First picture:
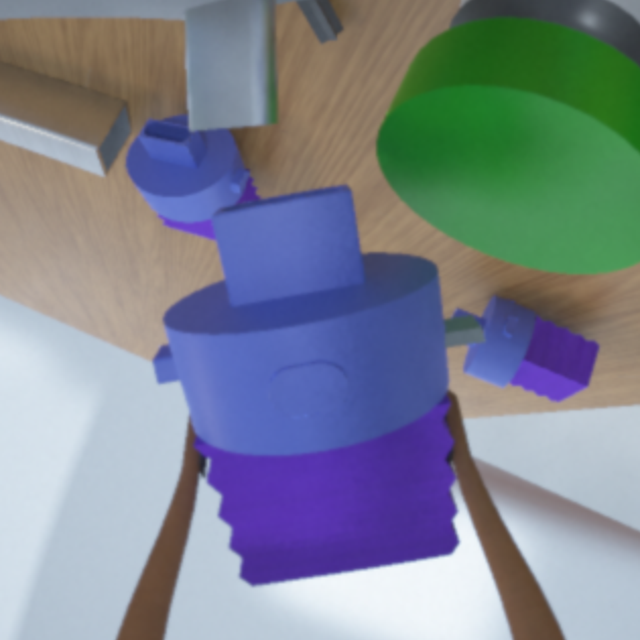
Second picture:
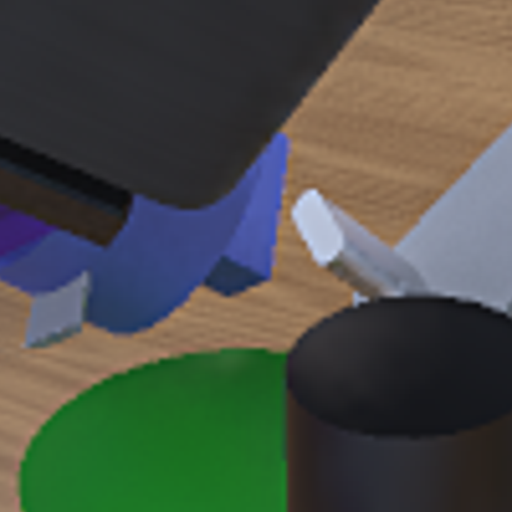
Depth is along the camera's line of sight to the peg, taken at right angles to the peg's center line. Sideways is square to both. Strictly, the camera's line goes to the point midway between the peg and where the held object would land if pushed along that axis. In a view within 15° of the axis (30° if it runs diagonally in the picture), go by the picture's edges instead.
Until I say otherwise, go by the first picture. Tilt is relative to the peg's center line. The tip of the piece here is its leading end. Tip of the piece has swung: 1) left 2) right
1

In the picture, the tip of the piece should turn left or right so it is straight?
right

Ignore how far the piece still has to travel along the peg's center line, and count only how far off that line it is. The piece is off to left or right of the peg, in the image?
Right

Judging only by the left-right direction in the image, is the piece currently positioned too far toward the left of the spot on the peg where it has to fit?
No

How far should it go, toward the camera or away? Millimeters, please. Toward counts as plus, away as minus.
-4.1 mm

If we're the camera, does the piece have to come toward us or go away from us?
away from us

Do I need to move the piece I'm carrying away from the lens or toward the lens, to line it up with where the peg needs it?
I need to move it away from the lens.
